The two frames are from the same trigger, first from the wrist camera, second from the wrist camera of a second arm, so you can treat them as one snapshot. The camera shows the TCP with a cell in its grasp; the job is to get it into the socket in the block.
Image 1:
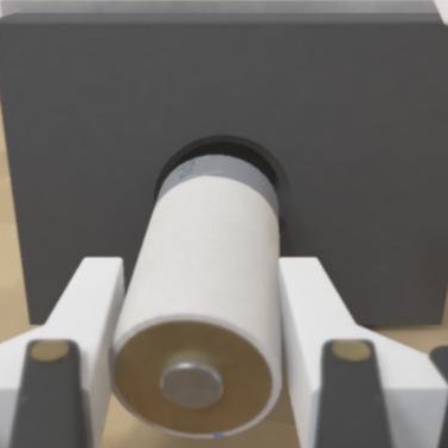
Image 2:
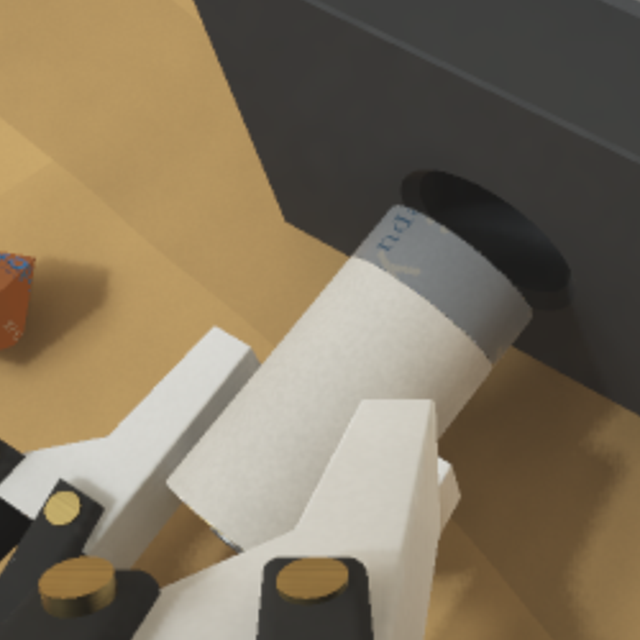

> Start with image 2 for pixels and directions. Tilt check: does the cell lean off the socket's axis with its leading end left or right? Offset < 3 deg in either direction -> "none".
none
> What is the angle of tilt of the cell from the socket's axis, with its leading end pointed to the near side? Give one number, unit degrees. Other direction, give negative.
+10
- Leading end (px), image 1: [217, 208]
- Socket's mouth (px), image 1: [222, 201]
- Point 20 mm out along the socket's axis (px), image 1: [226, 239]
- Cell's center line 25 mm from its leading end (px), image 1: [207, 278]
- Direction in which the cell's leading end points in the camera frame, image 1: [0.10, -0.53, 0.84]
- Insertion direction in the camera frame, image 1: [0.00, -0.40, 0.92]
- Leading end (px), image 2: [462, 262]
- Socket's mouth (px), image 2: [486, 243]
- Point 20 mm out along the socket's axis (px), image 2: [410, 347]
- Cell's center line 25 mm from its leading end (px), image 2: [355, 396]
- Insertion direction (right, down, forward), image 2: [0.52, -0.77, 0.37]
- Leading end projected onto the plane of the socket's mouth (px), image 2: [480, 239]
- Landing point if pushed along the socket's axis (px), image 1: [217, 201]
